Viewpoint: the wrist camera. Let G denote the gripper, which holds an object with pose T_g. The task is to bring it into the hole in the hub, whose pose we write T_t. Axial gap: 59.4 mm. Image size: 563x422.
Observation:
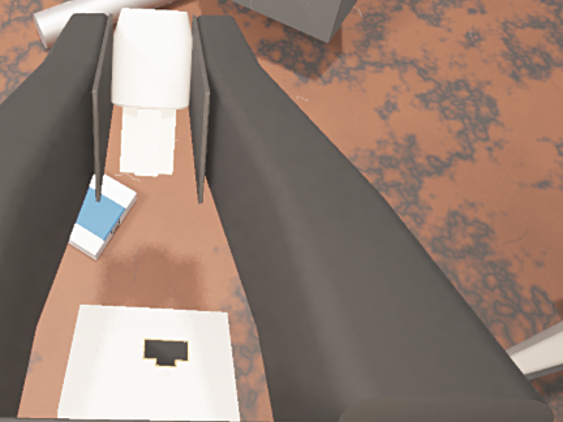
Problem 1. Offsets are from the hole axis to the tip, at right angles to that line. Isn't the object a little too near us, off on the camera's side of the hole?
Yes
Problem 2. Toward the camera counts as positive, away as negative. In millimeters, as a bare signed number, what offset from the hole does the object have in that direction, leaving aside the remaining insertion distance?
7
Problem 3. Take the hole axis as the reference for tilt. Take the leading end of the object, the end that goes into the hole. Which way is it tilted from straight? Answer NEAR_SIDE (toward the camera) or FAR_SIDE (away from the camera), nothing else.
NEAR_SIDE
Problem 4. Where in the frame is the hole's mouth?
(166, 349)
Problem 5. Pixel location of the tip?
(146, 169)
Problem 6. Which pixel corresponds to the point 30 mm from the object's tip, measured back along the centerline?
(153, 38)
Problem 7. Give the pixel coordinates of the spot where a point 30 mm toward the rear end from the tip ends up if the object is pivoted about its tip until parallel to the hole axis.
(151, 43)
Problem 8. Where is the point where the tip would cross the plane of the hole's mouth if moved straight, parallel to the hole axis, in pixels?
(138, 369)
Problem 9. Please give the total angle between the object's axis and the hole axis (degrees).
14.1 degrees
